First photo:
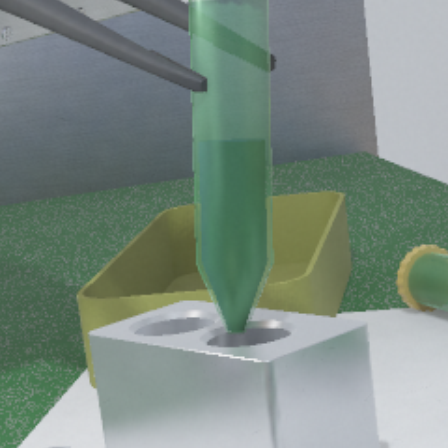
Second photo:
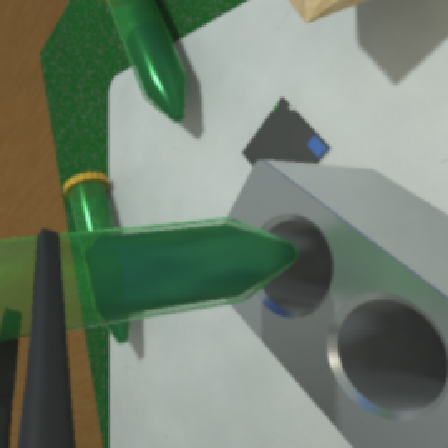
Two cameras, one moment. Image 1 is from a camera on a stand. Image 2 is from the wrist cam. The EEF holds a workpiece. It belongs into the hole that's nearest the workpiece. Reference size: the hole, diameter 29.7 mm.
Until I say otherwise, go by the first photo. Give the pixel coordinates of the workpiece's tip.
(236,332)
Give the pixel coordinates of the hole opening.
(248,333)
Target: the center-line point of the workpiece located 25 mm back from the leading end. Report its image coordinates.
(234,259)
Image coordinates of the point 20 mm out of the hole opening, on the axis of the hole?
(241,276)
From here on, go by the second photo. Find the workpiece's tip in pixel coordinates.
(291,252)
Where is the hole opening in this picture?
(287,265)
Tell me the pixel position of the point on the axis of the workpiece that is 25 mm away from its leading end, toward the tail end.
(224,260)
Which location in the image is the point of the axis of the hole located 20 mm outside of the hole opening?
(239,266)
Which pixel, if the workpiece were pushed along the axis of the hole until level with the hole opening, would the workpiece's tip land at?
(295,252)
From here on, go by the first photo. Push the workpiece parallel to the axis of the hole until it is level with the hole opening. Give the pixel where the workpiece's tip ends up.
(237,337)
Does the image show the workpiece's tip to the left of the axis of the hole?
Yes
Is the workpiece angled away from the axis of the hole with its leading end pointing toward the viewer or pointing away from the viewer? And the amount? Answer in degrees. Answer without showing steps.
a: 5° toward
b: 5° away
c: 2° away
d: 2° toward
a
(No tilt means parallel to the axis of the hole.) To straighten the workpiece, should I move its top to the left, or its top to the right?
Top to the left
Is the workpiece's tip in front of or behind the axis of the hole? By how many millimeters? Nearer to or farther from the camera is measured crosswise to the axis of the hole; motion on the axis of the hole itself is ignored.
3.7 mm in front
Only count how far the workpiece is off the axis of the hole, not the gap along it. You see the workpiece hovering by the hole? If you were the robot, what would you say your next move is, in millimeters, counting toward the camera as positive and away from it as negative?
-3.7 mm
